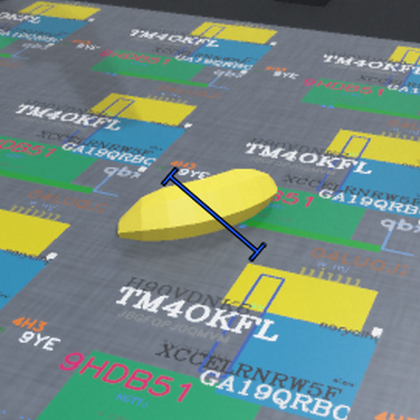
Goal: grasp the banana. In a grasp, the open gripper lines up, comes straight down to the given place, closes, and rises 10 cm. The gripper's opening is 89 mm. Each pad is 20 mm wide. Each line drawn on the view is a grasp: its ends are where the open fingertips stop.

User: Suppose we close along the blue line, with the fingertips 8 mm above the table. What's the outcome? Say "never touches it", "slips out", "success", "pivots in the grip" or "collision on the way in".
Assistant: success
